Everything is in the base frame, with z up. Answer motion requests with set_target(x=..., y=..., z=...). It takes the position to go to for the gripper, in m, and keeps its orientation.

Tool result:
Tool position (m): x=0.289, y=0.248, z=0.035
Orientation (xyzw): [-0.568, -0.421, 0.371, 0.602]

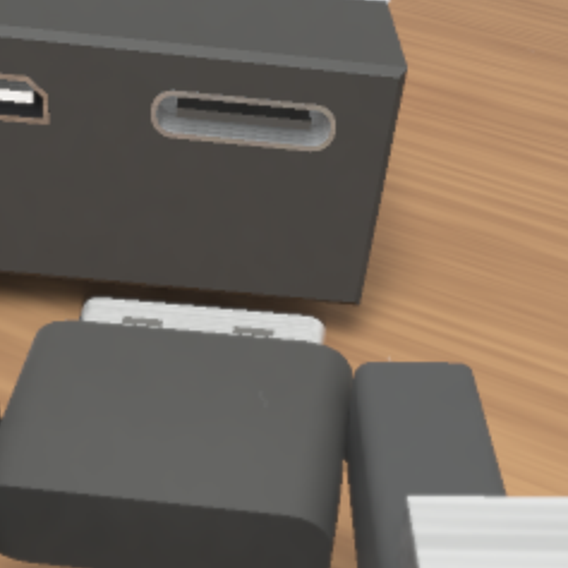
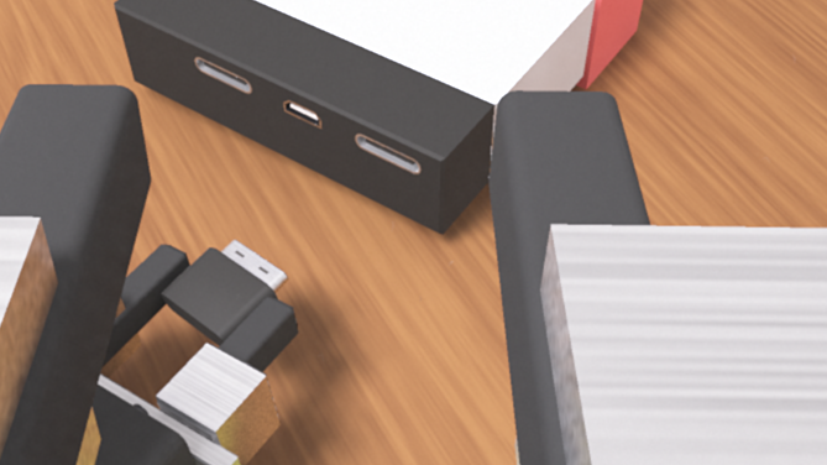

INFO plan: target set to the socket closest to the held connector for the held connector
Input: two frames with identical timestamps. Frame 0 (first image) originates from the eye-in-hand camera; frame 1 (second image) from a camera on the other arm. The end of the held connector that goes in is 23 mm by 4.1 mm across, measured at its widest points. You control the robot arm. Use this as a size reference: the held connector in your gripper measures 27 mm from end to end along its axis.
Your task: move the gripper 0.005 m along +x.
set_target(x=0.294, y=0.248, z=0.035)
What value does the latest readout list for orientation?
[-0.568, -0.421, 0.371, 0.602]
